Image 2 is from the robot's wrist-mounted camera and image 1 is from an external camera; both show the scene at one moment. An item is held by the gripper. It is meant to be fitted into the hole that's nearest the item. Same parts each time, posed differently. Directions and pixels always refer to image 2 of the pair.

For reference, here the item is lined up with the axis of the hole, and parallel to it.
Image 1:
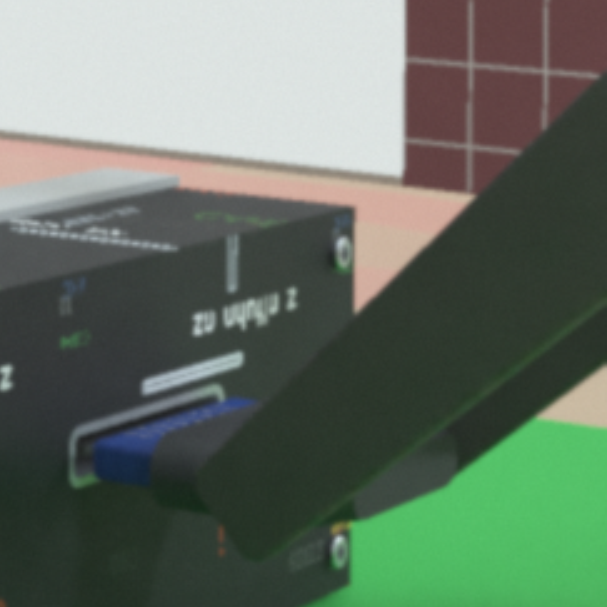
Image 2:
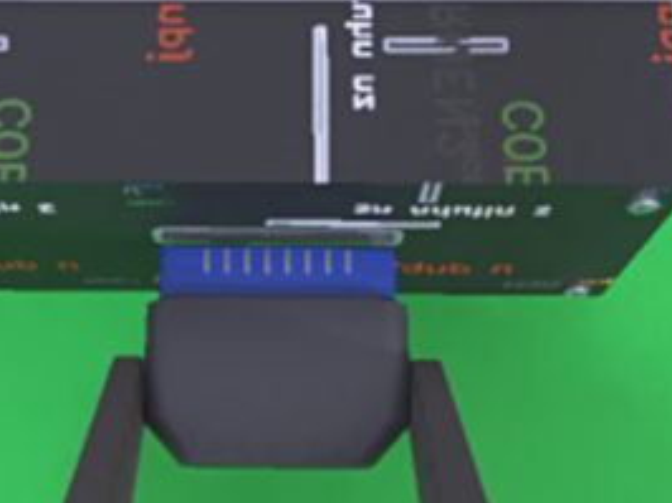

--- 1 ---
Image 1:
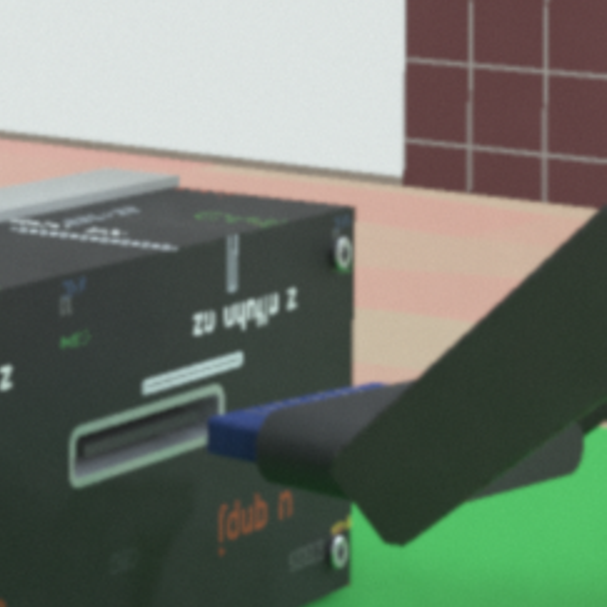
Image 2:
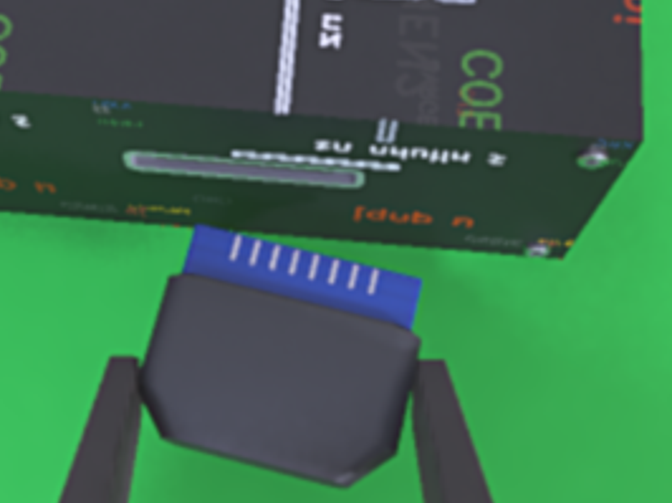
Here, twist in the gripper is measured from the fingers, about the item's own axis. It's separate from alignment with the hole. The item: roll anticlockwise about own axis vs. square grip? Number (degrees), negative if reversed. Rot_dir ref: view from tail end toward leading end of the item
0
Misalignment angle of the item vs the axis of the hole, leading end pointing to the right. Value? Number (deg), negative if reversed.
9
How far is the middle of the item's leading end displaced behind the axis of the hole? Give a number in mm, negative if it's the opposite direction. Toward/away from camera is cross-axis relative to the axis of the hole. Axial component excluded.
-3

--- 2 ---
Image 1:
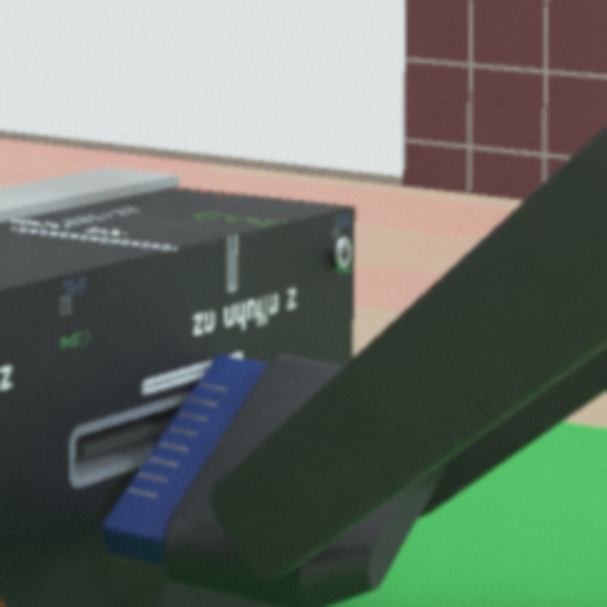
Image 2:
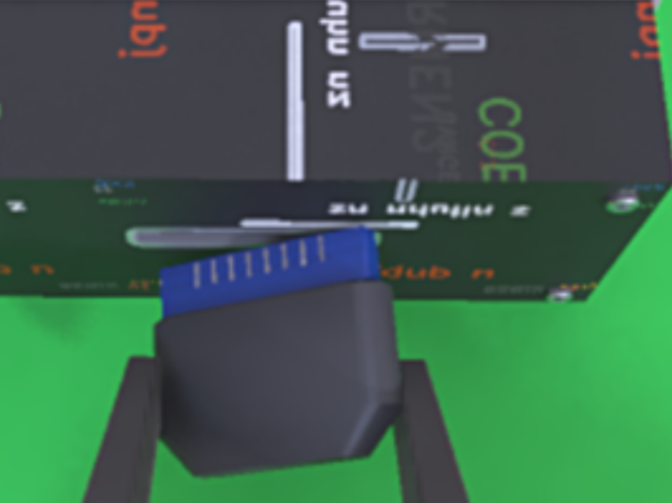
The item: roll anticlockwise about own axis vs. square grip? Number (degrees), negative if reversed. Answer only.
28
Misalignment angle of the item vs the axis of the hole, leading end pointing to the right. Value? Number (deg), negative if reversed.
-5
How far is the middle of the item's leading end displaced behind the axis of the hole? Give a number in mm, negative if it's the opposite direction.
2

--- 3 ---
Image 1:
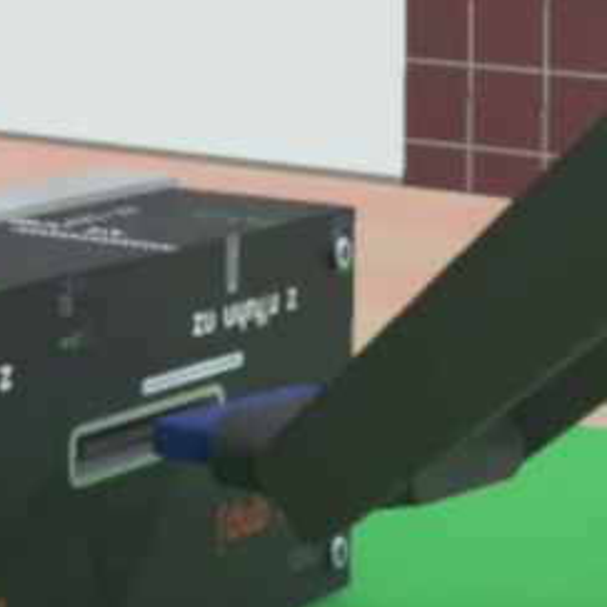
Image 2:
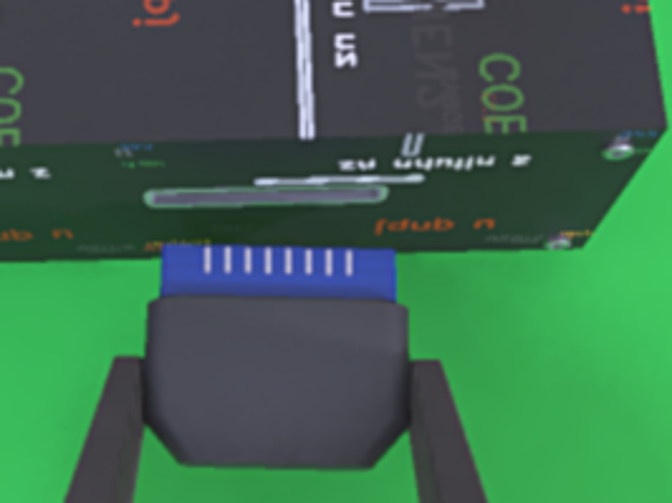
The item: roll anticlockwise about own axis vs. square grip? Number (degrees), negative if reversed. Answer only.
-1
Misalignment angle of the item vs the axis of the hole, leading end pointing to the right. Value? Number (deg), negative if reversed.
2
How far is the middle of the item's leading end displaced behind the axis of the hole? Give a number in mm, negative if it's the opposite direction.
-3

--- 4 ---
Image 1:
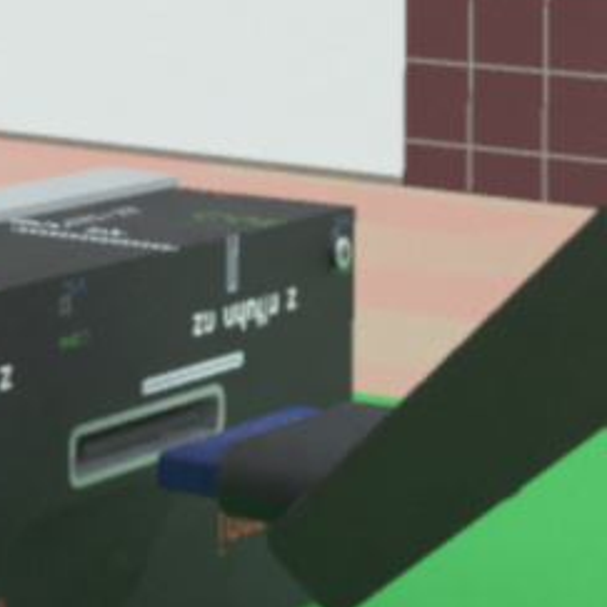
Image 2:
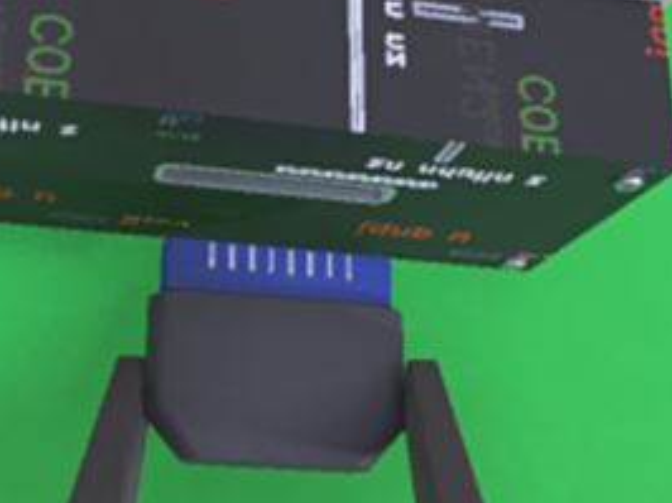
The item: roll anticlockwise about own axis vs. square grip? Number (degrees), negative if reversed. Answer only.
-15
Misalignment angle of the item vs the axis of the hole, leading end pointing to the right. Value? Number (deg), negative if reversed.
0
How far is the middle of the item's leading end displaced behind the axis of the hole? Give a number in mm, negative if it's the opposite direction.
0
